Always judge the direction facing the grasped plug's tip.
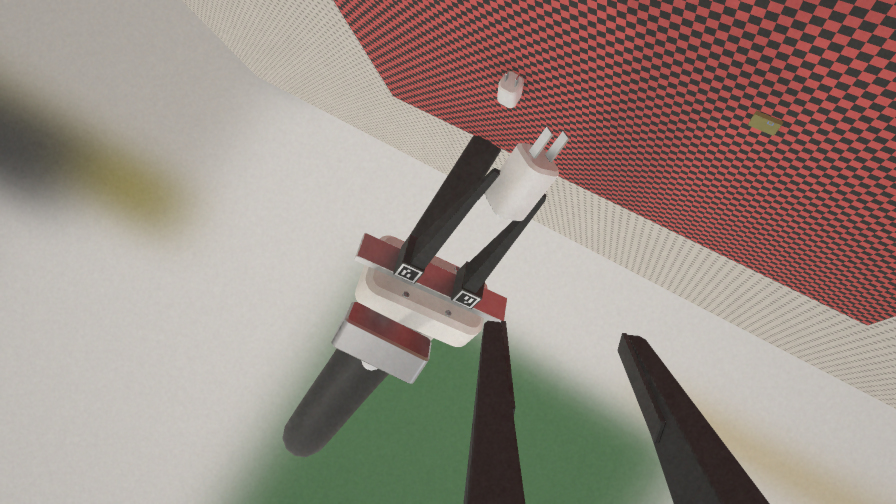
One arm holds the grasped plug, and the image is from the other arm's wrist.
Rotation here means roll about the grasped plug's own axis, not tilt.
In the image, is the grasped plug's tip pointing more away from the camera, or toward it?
Toward

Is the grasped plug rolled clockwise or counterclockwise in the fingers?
Counterclockwise

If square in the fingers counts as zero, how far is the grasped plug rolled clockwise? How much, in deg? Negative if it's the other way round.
-28.3
